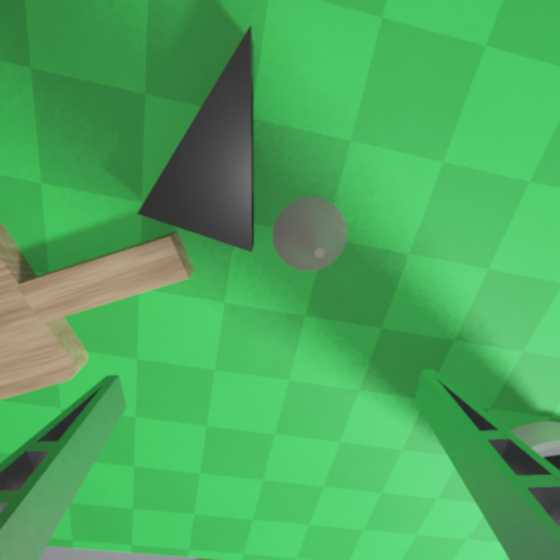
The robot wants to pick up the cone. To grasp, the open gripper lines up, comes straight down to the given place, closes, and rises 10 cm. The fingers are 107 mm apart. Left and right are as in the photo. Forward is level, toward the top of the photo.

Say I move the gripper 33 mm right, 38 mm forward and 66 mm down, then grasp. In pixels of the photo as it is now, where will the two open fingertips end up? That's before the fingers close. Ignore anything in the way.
(231, 242) and (433, 240)

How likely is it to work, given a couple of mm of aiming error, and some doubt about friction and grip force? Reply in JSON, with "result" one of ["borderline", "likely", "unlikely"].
{"result": "borderline"}

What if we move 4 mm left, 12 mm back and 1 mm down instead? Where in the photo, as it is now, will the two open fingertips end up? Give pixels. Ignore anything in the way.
(120, 416) and (402, 409)

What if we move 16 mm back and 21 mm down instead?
(152, 385) and (390, 381)

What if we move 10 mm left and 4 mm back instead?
(96, 399) and (390, 393)

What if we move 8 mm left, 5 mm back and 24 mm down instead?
(132, 362) and (373, 358)

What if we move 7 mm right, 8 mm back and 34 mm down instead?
(174, 352) and (396, 348)

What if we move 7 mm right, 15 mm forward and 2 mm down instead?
(139, 351) and (442, 346)

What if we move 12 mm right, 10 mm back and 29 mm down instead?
(181, 362) and (409, 358)

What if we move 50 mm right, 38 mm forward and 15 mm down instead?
(262, 276) and (547, 273)
